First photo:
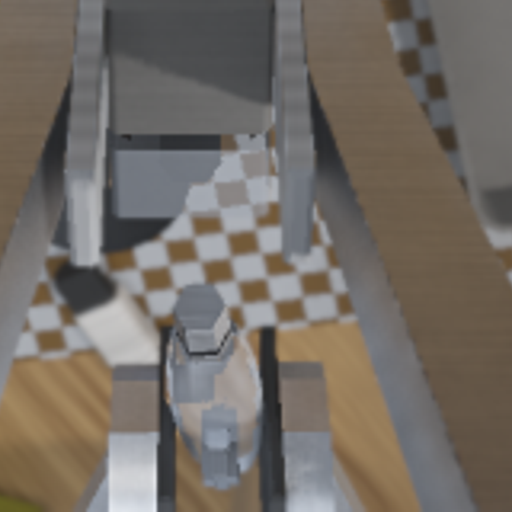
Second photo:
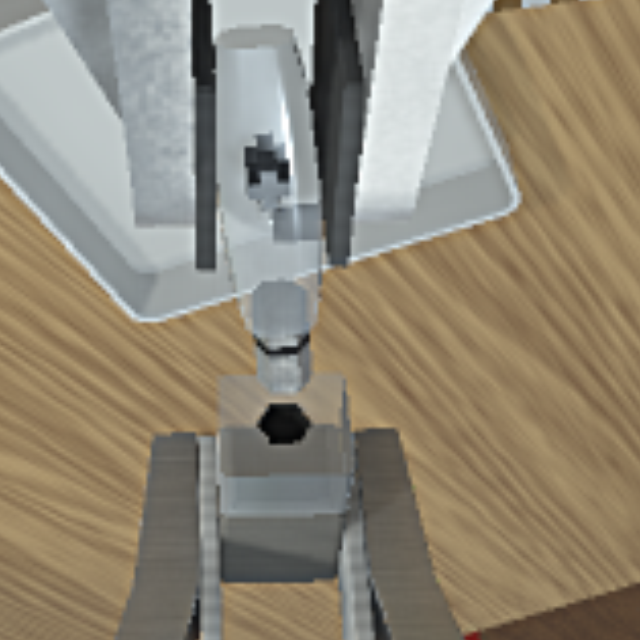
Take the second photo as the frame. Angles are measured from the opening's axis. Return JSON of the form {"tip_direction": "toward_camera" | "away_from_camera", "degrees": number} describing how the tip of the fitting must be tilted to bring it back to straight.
{"tip_direction": "away_from_camera", "degrees": 16}

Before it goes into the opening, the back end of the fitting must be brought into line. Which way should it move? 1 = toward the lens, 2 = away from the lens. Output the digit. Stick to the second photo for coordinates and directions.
1

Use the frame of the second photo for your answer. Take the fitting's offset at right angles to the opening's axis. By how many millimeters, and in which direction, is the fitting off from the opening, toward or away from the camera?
4 mm toward the camera

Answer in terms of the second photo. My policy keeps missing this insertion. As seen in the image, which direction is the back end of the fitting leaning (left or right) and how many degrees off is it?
Left, 7 degrees

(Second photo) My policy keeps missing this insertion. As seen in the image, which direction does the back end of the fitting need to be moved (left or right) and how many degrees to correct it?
Right, 7 degrees

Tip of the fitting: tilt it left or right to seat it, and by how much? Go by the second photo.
Left by 7°
